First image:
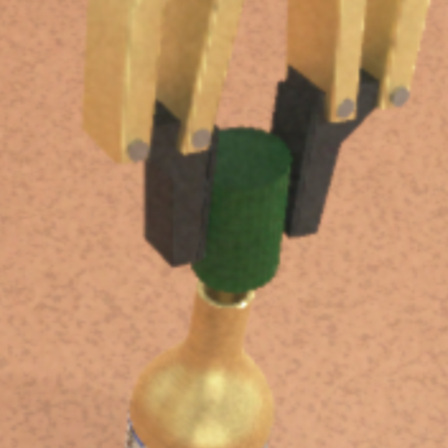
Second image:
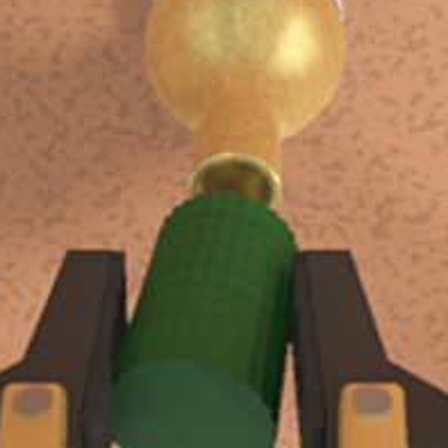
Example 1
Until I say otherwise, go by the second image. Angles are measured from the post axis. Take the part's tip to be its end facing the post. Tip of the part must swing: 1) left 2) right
1
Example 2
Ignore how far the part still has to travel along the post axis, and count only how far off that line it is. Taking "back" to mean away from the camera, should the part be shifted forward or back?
forward
